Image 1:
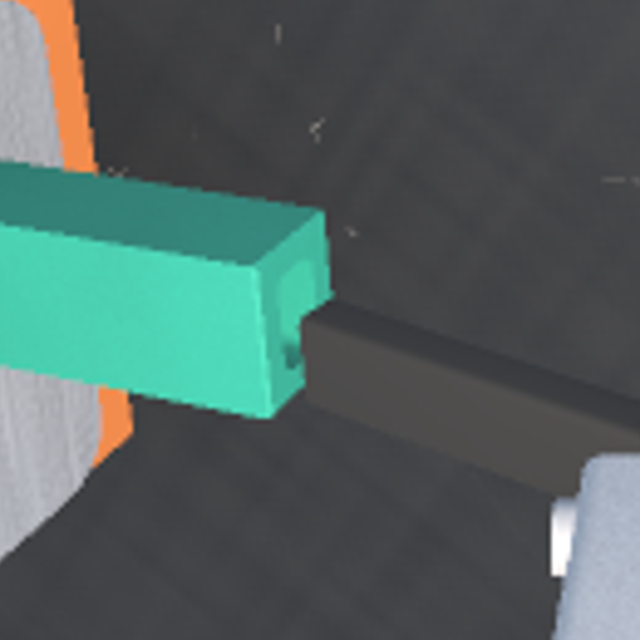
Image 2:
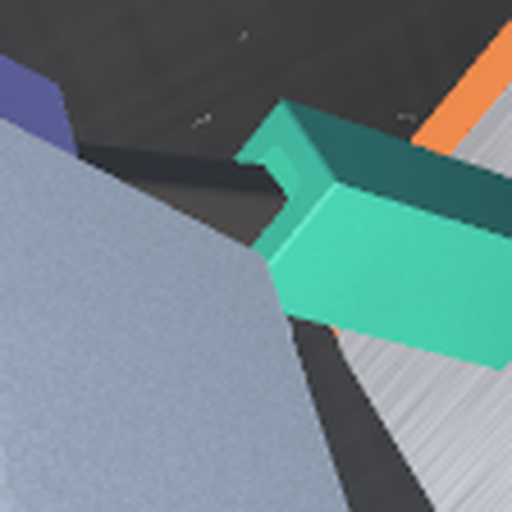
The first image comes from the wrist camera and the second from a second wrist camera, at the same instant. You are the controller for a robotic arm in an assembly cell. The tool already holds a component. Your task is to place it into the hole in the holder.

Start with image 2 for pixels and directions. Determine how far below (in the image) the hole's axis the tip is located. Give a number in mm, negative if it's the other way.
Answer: 2.0
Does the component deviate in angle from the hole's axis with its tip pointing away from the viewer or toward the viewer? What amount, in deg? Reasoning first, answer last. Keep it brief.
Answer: Tip at (247, 213)
10 mm back along its center line: (189, 208)
If it were straight, that would be at (180, 193)
The difference has a component of 11.0 px toward the viewer
At about 6.6 px/mm, that's 11.0 / 6.6 = 1.7 mm
Its rear end leans asin(1.7 / 10) = 10° that way, so its tip points away from the viewer
Answer: Away, 10°
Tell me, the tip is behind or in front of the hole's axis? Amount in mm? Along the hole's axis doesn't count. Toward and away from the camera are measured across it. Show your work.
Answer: Image 2: tip at (247, 213), hole at (260, 197)
Image 1: tip at (321, 350), hole at (298, 313)
Let g be the gap along the axis, d the offset away from image 2's camera, and s the offset downward in image 2
s ≈ 2.0 mm
In image 2 it looks 1.0 mm out along the axis: 0.71 g + 0.7 d - 0.01 s = 1.0
In image 1 it looks 3.4 mm across the axis (down is positive): -0.94 d - 0.35 s = 3.4
Solving: g = 5.7 mm, d = -4.4 mm
Answer: In front, 4.4 mm
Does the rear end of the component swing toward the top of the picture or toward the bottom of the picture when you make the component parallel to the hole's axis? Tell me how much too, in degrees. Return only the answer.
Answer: Up, 7°
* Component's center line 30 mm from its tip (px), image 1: (553, 432)
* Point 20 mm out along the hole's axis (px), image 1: (465, 342)
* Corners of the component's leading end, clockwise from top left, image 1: (297, 319), (336, 294), (344, 381), (307, 407)
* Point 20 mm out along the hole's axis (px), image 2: (128, 157)
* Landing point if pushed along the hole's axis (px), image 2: (284, 224)
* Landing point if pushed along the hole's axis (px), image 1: (274, 342)
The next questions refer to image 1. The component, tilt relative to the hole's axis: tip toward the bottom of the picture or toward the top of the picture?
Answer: Up
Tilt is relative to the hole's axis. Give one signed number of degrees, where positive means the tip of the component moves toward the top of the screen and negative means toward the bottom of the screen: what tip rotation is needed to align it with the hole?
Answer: -7
